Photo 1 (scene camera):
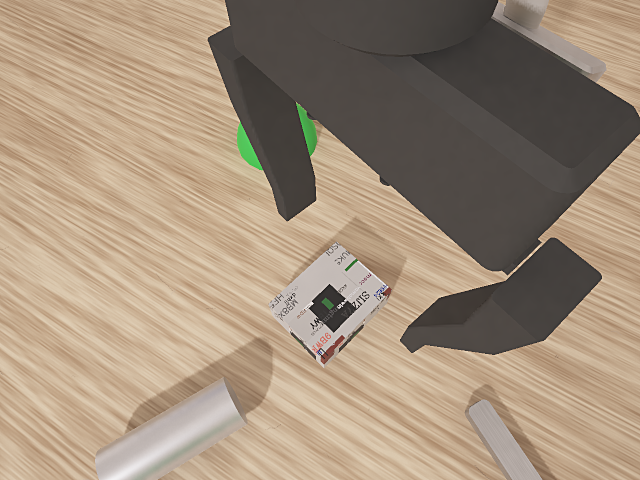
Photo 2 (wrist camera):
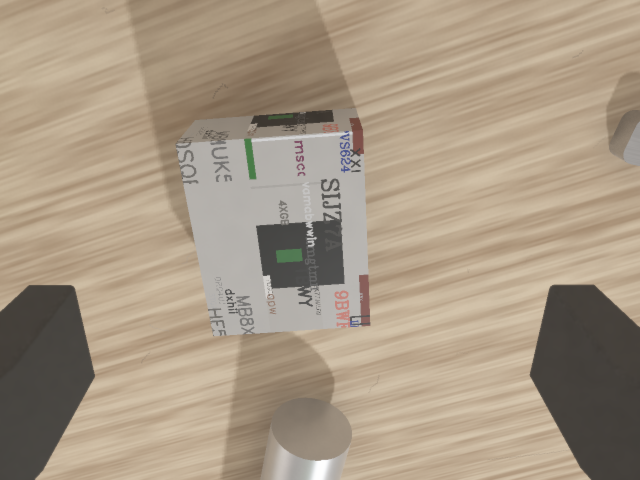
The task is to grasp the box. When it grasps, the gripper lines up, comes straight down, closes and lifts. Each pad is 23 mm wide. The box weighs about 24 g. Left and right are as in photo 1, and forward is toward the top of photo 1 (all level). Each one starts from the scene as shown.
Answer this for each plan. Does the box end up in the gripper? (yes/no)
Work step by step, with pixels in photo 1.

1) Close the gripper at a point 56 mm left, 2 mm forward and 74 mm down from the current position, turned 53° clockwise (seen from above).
Open fingertips: [251, 368] and [285, 248]
Their height above the table: 12 mm
Way in: clear.
The fingers overlap it by 16 mm from their tips.
They meet a corner or a slope.
That's too steep for friction to hold.
Answer: no

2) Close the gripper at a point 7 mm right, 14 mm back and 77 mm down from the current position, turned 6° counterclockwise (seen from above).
Open fingertips: [311, 286] and [410, 374]
Their height above the table: 8 mm
Way in: a finger hits the box at [298, 287].
Answer: no

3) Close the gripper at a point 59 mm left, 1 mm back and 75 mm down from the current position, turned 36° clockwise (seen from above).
Open fingertips: [262, 251] and [265, 374]
Their height above the table: 10 mm
Way in: clear.
The fingers overlap it by 17 mm from their tips.
They meet a corner or a slope.
That's too steep for friction to hold.
Answer: no

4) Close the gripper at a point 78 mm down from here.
Open fingertips: [307, 264] and [393, 357]
Their height above the table: 8 mm
Way in: clear.
The fingers overlap it by 20 mm from their tips.
Width at the pads: 52 mm
Once gripped, the pads press on it head-on.
Weight: about 24 g
Center of mass: [330, 303], 9 mm horizontally from the middle of where it's gripped
The pads can hold that.
Answer: yes

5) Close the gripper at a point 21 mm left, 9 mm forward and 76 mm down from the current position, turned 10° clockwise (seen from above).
Open fingertips: [288, 247] and [353, 350]
Their height above the table: 10 mm
Way in: clear.
The fingers overlap it by 18 mm from their tips.
Width at the pads: 54 mm
Once gripped, the pads press on it about 5° from head-on.
Weight: about 24 g
Center of mass: [330, 303], 3 mm horizontally from the middle of where it's gripped
The pads can hold that.
Answer: yes

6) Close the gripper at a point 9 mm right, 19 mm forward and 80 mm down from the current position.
Open fingertips: [319, 242] and [403, 329]
Their height above the table: 6 mm
Way in: clear.
The fingers overlap it by 22 mm from their tips.
Width at the pads: 52 mm
Once gripped, the pads press on it head-on.
Weight: about 24 g
Center of mass: [330, 303], 28 mm horizontally from the middle of where it's gripped
The pads can hold that.
Answer: yes
